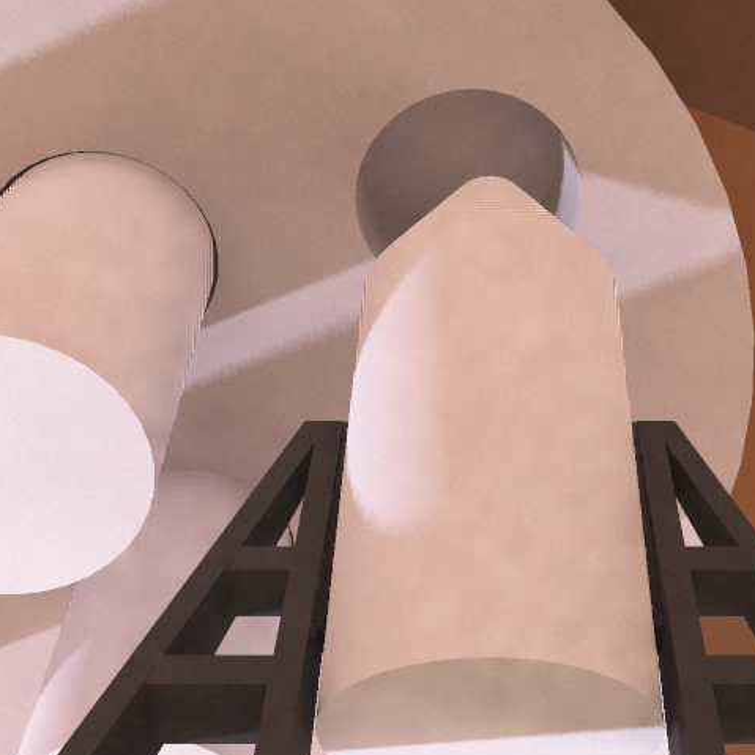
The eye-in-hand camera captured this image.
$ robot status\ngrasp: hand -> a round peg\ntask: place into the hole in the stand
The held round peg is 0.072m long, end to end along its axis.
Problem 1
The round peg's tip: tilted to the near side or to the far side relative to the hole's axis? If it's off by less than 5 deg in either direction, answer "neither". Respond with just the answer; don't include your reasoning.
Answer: near side

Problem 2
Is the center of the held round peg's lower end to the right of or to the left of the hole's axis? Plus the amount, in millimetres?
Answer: right, 2.7 mm

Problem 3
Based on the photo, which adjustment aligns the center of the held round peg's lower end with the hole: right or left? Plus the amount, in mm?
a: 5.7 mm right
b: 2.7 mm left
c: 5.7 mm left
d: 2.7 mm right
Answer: b

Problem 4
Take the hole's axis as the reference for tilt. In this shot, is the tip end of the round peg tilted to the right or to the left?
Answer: It's tilted to the right.

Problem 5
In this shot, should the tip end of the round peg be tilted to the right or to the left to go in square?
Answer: It should be tilted to the left.

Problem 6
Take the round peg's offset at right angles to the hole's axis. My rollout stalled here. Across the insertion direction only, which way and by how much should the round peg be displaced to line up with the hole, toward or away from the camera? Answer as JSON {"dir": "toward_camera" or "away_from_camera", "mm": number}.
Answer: {"dir": "away_from_camera", "mm": 2.6}

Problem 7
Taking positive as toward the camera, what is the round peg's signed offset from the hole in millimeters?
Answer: +2.6 mm

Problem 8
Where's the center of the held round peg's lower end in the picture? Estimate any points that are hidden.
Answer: [489, 202]

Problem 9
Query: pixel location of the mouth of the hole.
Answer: [469, 199]

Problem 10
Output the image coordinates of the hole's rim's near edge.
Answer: [441, 92]

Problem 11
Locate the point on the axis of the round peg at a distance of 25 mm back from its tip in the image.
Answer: [489, 341]

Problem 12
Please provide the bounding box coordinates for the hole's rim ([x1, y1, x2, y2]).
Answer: [355, 89, 581, 300]

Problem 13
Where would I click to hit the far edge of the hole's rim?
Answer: [494, 296]

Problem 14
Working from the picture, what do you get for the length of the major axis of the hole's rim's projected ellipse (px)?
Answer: 227 px

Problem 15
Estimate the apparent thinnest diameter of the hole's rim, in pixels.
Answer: 209 px

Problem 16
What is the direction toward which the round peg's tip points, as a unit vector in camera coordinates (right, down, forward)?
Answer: [0.00, -0.71, 0.71]

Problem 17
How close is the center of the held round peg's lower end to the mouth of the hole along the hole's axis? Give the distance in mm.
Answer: 9.3 mm

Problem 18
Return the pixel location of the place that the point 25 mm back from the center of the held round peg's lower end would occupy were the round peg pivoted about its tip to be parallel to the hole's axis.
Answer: [511, 281]
